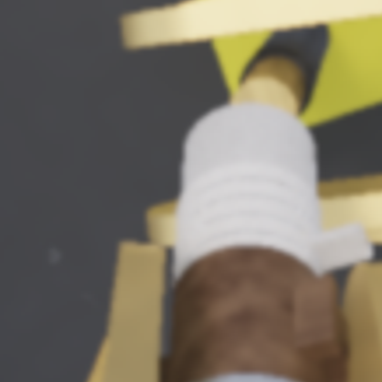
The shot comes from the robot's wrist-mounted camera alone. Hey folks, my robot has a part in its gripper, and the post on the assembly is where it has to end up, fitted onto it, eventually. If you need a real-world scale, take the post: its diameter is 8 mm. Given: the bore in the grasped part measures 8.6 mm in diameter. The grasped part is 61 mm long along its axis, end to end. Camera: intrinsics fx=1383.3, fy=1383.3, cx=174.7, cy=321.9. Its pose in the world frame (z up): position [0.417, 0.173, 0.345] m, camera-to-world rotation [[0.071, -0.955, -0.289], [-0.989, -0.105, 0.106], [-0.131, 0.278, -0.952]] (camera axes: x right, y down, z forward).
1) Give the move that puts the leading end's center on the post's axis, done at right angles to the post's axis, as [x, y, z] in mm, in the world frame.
[3.0, -0.3, 0.0]

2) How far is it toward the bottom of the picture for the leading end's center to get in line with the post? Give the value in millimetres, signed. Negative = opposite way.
-3.0

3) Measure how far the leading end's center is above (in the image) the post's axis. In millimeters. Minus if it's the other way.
-3.0

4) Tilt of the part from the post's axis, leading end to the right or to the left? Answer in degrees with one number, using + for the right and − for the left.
-4

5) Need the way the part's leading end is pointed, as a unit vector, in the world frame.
[0.50, 0.11, -0.86]

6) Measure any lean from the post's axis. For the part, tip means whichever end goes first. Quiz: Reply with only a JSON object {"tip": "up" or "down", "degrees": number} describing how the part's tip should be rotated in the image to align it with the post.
{"tip": "down", "degrees": 30}

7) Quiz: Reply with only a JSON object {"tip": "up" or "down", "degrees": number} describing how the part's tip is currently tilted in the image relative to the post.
{"tip": "up", "degrees": 30}
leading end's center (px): (249, 153)
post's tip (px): (262, 111)
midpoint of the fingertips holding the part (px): (249, 315)
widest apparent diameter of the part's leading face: 128 px
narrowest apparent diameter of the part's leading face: 99 px
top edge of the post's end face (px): (263, 78)
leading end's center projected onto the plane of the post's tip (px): (258, 136)
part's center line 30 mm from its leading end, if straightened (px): (223, 206)
